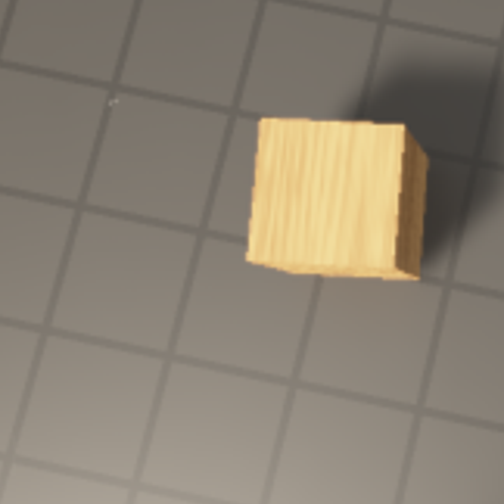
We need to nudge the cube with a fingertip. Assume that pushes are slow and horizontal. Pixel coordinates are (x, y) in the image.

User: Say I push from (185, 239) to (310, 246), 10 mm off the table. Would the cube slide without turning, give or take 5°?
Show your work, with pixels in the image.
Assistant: In the image, it goes mostly right.
The center of mass is at (345, 204). Projected to the push's height, it's at (355, 210).
The push's line passes below the center of mass.
Pushing right, below the center of mass, turns it counterclockwise.
Answer: No.
